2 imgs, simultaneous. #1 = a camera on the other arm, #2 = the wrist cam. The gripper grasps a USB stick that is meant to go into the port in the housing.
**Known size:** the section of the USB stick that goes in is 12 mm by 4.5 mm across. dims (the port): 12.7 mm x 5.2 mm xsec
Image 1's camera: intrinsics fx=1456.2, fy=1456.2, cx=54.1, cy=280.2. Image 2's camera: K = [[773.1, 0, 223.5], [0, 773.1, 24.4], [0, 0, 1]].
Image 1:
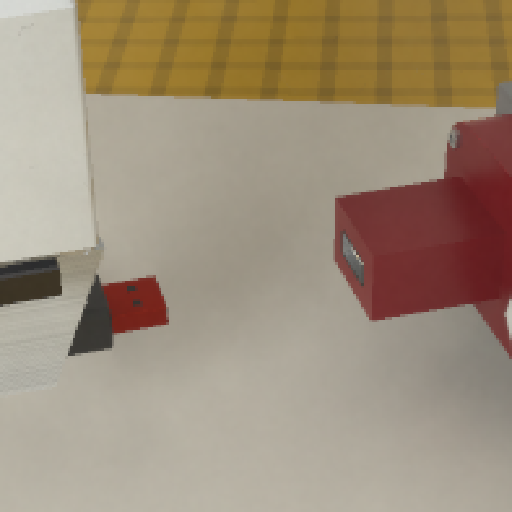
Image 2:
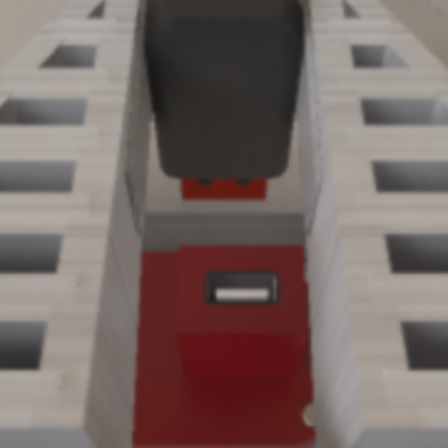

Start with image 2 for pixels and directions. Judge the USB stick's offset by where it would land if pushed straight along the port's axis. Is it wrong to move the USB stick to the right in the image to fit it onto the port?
No
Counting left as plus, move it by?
-3.4 mm
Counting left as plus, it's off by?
3.4 mm
